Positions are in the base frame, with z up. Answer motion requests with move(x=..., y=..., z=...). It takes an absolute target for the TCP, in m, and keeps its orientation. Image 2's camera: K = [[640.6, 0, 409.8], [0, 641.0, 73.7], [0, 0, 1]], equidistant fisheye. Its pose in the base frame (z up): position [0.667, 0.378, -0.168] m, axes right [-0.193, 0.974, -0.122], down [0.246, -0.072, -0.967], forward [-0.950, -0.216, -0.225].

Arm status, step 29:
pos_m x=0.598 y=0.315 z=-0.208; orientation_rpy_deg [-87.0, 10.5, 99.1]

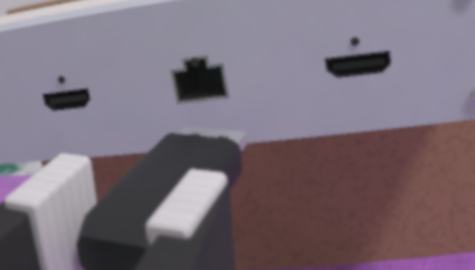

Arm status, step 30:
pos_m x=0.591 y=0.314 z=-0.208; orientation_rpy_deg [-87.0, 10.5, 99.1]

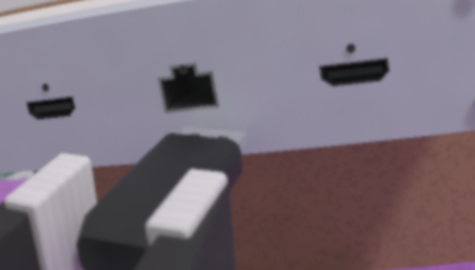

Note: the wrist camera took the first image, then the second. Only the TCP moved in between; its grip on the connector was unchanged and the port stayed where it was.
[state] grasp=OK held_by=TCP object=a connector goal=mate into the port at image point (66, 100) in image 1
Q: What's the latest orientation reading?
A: [-87.0, 10.5, 99.1]
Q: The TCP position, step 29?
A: x=0.598 y=0.315 z=-0.208
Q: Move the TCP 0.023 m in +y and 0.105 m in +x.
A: move(x=0.696, y=0.337, z=-0.208)
